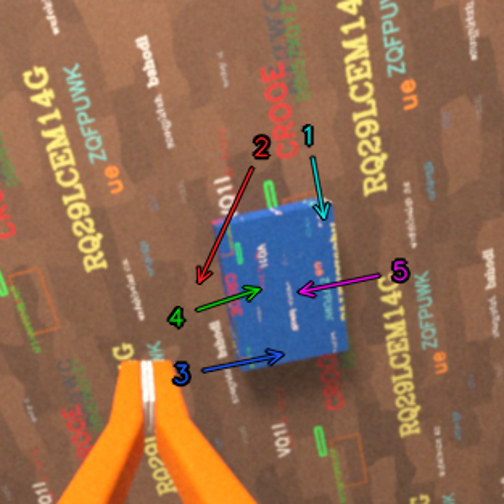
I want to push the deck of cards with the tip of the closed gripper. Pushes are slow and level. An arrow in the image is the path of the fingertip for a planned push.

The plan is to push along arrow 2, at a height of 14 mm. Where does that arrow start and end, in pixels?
From (252, 168) to (199, 282)

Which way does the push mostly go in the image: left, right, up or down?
down

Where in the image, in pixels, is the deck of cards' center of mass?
(280, 285)

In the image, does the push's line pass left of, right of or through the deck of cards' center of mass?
Left of it

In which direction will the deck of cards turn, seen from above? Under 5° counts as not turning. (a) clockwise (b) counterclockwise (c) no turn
b
